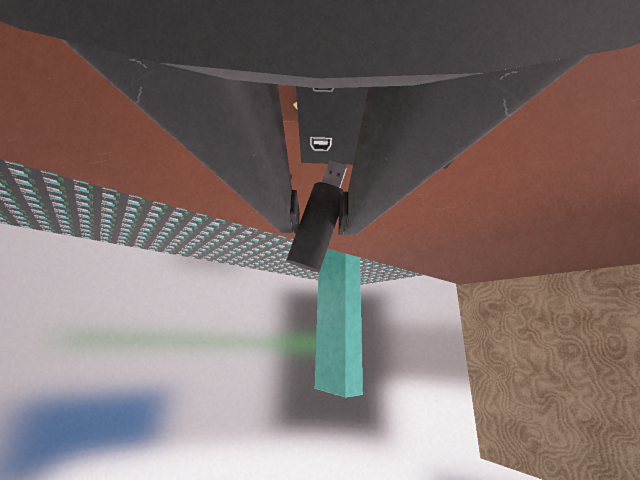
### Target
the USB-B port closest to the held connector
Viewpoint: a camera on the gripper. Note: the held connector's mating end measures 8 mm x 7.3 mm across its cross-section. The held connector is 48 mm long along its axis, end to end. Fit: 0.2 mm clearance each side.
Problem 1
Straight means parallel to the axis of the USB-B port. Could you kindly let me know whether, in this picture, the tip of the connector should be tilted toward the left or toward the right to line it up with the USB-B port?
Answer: The tip should be tilted toward the left.
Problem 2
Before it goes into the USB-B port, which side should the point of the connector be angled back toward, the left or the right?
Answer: It should be angled back toward the left.
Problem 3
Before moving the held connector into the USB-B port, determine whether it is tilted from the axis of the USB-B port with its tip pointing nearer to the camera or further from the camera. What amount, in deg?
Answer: Nearer, 4.6°
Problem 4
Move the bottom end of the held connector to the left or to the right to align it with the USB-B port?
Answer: Left
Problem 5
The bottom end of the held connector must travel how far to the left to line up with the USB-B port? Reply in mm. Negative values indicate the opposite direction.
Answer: 8
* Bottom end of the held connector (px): (337,166)
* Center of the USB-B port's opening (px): (320,144)
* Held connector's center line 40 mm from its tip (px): (308,249)
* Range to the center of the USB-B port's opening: 13.3 cm
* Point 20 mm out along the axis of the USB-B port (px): (319,181)
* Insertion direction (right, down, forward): [0.03, -0.94, 0.34]
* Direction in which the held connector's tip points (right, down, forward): [0.32, -0.92, 0.24]
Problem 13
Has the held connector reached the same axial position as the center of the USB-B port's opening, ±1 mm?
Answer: No
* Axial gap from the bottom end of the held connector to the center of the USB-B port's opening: 12 mm
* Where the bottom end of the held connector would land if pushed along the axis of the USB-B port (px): (338,144)
